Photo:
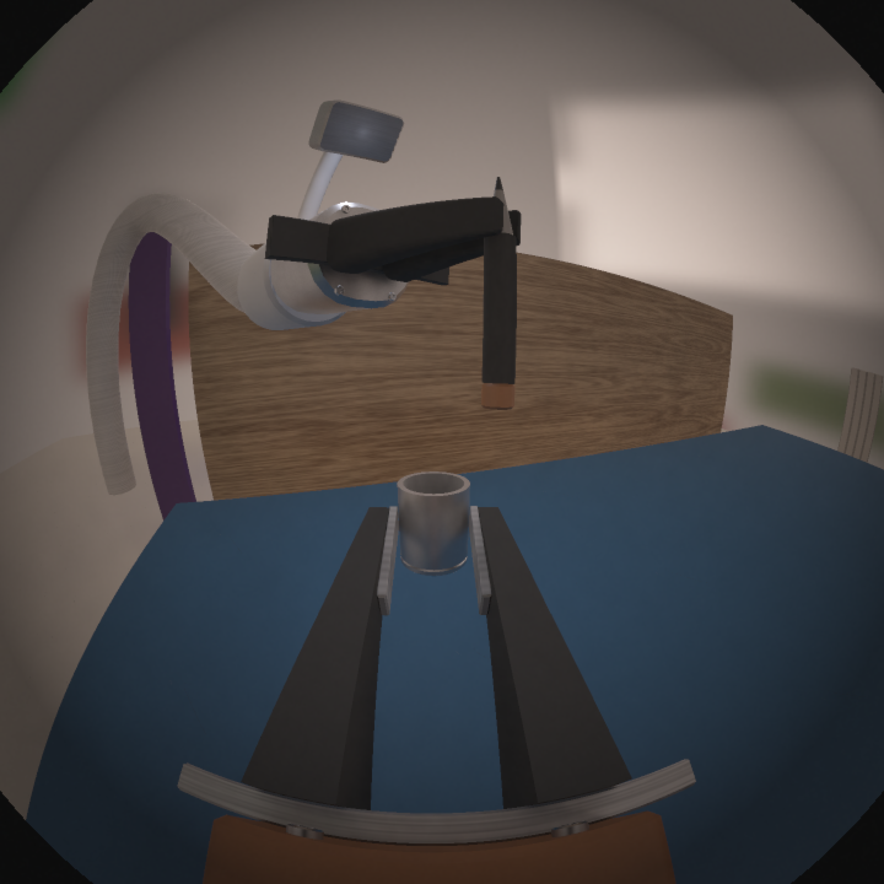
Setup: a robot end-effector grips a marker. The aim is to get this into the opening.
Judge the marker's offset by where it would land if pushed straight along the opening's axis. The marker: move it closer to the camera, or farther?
Closer
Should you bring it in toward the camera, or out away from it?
In toward the camera
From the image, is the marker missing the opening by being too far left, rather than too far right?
No
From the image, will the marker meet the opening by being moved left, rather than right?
Yes
